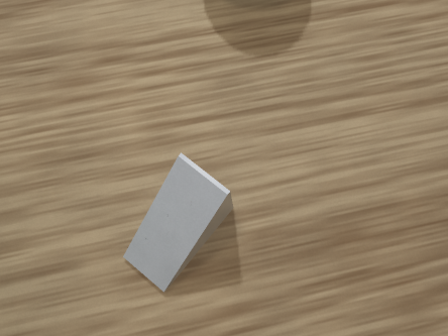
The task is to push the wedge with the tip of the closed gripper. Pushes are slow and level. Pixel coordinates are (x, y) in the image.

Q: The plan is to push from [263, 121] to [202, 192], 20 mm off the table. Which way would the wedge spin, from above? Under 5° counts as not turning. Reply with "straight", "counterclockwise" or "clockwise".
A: straight
